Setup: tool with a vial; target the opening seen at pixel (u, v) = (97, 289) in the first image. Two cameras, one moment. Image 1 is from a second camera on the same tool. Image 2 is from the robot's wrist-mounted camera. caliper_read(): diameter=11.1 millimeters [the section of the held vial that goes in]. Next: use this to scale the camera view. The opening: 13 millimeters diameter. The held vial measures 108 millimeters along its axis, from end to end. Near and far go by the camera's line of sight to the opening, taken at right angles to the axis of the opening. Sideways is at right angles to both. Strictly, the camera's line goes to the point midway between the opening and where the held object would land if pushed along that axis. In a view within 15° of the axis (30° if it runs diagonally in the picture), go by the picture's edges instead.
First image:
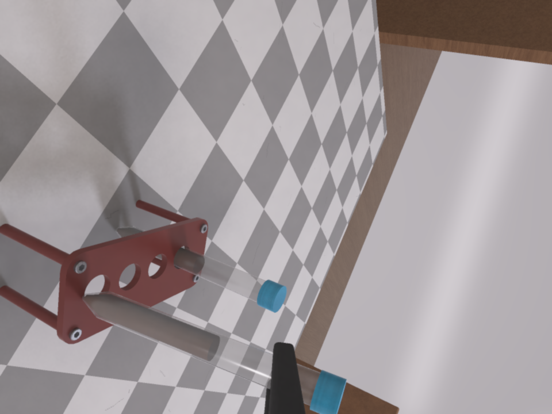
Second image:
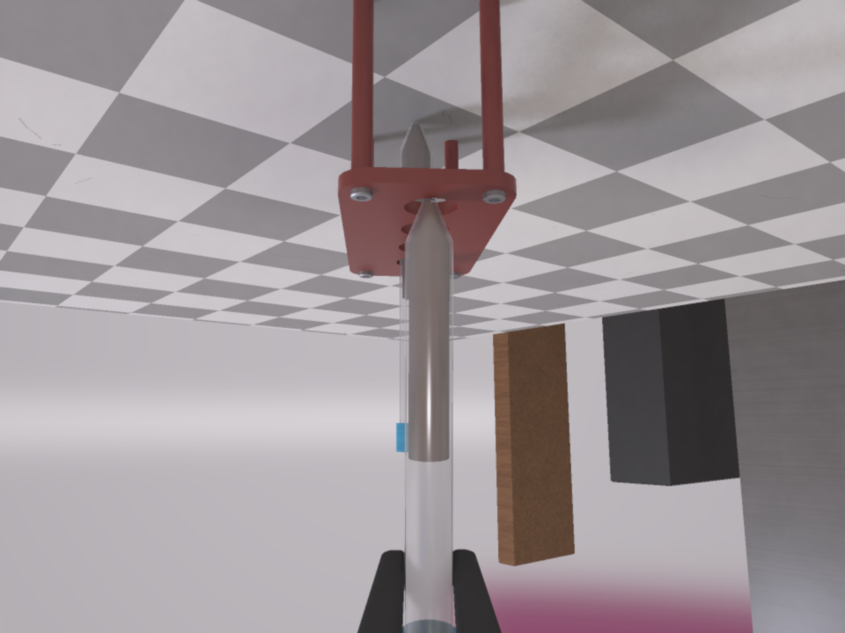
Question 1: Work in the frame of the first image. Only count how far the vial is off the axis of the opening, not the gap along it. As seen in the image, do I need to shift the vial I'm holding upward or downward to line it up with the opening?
upward
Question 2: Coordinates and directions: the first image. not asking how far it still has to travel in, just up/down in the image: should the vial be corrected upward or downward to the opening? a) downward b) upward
b
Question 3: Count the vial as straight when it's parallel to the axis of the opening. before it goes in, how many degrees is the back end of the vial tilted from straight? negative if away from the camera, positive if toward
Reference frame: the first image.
-6°
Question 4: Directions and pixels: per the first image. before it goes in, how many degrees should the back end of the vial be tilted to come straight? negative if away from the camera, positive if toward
+6°
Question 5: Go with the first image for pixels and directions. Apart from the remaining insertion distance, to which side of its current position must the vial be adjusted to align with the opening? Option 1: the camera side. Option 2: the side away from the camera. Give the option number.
2
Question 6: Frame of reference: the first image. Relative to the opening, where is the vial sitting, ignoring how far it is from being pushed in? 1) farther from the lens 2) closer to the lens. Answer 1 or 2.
2
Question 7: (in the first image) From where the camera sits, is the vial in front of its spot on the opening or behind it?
in front
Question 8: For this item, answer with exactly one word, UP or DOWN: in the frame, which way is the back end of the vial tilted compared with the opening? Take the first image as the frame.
UP
